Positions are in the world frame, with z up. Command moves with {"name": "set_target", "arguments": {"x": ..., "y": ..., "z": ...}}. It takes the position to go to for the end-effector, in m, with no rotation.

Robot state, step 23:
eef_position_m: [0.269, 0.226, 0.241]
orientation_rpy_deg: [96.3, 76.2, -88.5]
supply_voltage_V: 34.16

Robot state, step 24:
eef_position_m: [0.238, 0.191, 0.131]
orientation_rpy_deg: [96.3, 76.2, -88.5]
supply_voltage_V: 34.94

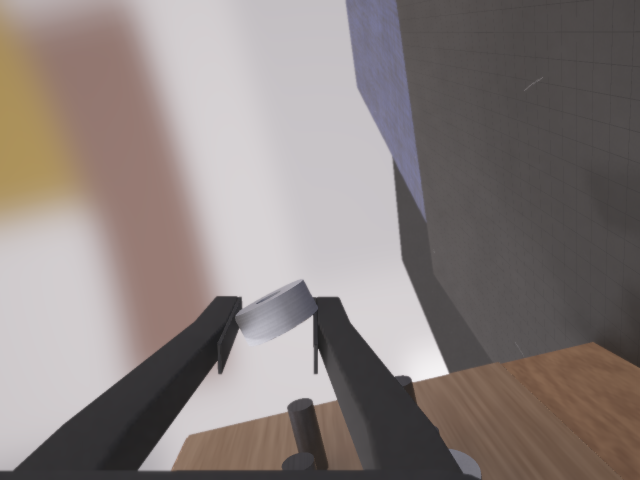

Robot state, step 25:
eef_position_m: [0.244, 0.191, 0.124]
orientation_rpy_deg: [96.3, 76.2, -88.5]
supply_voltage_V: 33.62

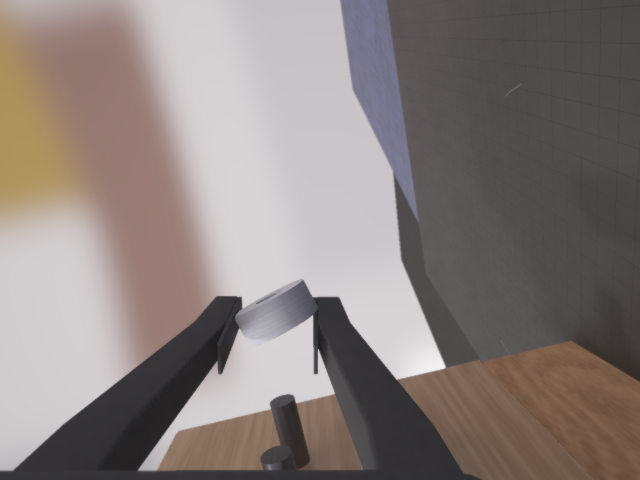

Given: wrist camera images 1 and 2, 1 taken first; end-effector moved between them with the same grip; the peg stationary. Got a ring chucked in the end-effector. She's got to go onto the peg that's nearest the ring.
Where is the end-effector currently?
[0.244, 0.191, 0.124]
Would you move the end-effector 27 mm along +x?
{"name": "set_target", "arguments": {"x": 0.271, "y": 0.191, "z": 0.124}}
